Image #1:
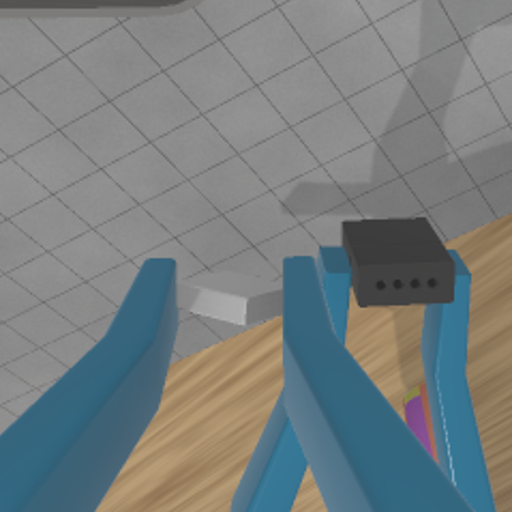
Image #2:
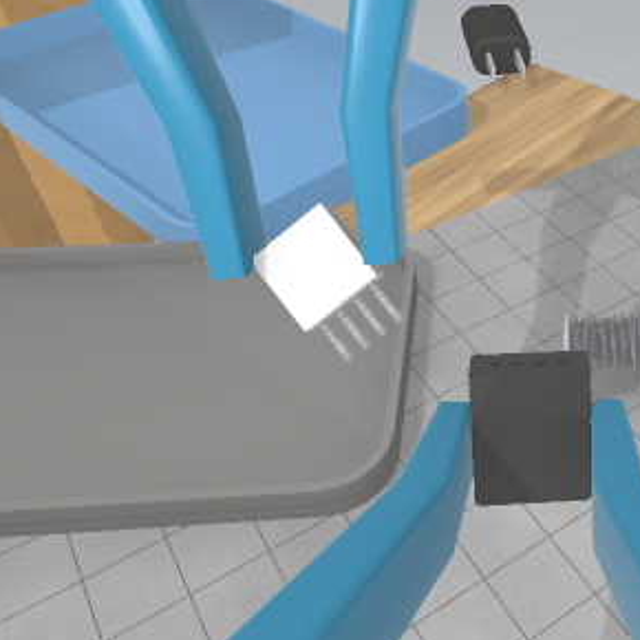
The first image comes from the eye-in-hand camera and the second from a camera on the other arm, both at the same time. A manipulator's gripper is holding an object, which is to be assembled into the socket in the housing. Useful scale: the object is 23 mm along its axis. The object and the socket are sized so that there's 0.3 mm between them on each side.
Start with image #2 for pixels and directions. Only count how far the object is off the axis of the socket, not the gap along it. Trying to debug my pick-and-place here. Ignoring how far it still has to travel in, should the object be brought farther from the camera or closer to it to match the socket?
Closer
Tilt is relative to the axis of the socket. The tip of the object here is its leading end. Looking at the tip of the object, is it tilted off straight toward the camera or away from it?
Toward
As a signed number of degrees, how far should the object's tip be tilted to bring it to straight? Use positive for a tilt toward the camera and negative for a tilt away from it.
-23°
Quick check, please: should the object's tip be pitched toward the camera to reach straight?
No
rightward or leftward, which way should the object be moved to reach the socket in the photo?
rightward
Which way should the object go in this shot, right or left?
It should go right.
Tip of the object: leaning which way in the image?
Right
